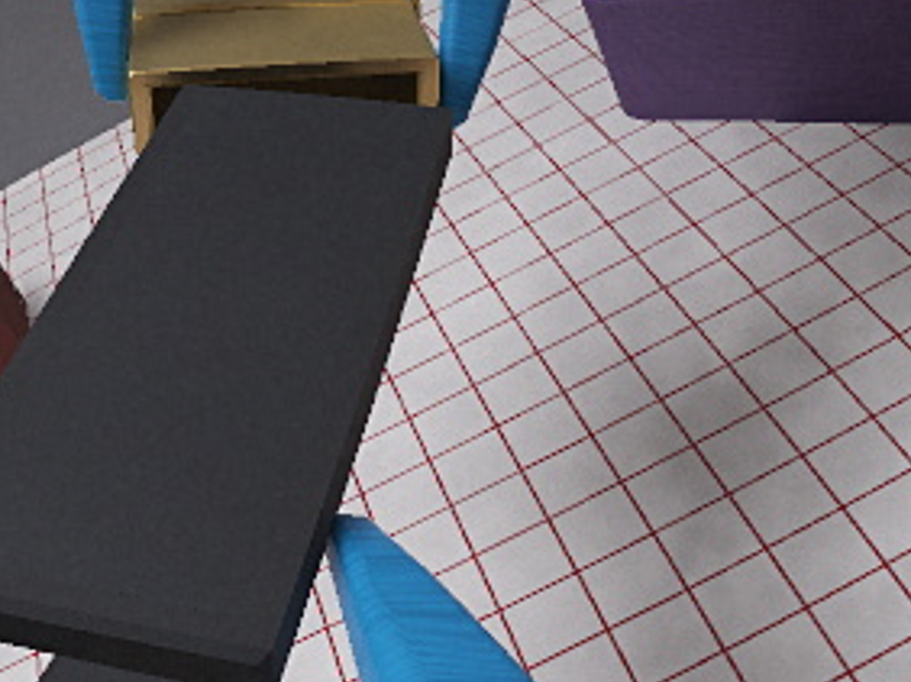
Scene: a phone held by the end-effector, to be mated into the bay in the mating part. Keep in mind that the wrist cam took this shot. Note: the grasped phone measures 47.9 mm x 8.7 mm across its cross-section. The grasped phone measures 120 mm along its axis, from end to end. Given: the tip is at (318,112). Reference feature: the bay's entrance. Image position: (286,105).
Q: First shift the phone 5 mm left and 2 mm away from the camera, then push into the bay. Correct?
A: No. Tilt the phone's rear end 20.0° right, pivoting on its tip. Then make that move, and push it straight in.

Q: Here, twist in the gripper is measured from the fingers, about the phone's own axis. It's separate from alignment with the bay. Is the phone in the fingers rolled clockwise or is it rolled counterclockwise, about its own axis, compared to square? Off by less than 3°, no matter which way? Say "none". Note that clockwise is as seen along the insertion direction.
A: counterclockwise

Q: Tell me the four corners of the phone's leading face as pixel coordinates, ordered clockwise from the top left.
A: (194,87), (446,110), (445,140), (197,116)

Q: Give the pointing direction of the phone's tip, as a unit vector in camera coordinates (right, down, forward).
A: [0.33, -0.68, 0.65]

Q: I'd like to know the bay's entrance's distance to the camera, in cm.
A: 25.4 cm

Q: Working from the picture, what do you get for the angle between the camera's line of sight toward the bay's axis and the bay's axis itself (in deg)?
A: 25.5

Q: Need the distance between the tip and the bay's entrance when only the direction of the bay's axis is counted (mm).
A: 9

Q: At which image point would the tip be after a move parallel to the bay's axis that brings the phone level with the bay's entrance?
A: (313,90)
